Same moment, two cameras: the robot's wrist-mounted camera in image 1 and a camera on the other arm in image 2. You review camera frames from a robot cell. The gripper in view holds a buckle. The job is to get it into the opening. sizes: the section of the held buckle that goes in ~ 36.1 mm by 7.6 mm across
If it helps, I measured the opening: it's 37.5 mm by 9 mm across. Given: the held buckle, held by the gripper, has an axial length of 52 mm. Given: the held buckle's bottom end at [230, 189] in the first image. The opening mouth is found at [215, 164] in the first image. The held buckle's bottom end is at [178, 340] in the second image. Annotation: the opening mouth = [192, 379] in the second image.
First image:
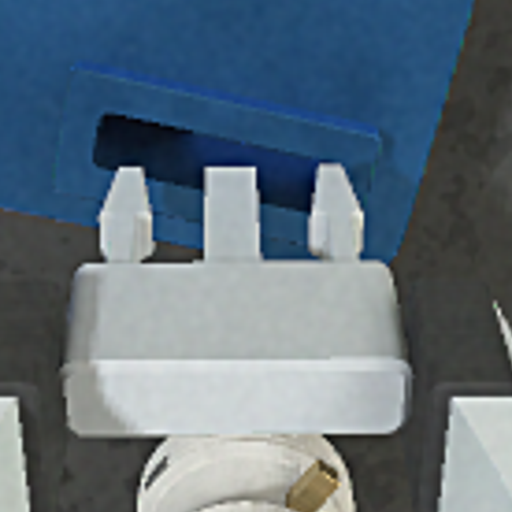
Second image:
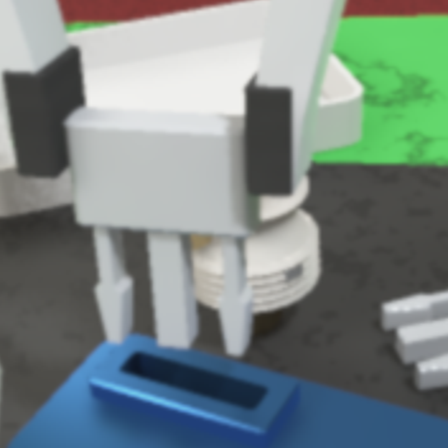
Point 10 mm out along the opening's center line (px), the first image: [214, 185]
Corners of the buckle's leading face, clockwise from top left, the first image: [117, 166], [342, 164], [340, 211], [120, 213]
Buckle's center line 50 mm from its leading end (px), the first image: [235, 391]
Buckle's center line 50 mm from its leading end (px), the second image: [161, 128]
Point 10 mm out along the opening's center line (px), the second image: [188, 346]
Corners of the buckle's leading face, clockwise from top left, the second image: [118, 326], [250, 339], [241, 355], [106, 341]
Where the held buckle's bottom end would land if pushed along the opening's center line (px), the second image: [183, 377]
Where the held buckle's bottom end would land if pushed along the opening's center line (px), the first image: [230, 165]

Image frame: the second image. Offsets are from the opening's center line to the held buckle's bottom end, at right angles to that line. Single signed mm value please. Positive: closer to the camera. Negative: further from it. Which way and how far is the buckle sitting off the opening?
-1.0

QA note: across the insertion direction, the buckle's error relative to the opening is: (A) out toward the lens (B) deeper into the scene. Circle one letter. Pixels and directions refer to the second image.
B

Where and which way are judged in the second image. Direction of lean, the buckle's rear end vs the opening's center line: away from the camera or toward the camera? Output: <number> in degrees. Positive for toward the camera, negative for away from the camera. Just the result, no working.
-9

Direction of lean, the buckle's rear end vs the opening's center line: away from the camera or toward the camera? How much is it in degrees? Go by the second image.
Away, 9°

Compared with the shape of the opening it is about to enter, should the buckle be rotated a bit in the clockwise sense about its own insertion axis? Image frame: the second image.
Yes

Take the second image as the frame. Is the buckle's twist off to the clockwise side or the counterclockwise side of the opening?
counterclockwise

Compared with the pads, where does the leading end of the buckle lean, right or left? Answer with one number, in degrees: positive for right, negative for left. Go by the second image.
+1

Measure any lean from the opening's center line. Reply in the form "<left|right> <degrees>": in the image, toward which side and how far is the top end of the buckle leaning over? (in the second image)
right 2

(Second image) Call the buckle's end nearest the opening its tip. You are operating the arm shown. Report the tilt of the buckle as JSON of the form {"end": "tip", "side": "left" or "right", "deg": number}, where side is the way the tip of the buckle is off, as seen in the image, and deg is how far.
{"end": "tip", "side": "left", "deg": 2}

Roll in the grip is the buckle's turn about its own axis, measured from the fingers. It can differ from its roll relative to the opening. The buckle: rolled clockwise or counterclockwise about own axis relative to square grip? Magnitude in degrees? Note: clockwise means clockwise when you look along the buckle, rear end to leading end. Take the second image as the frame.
0°

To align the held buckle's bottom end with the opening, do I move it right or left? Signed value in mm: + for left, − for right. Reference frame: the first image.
+2.4

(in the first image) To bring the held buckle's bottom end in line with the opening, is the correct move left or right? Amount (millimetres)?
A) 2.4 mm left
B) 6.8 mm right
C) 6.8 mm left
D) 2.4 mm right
A

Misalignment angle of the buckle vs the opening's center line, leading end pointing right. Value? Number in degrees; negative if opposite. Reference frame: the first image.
-1
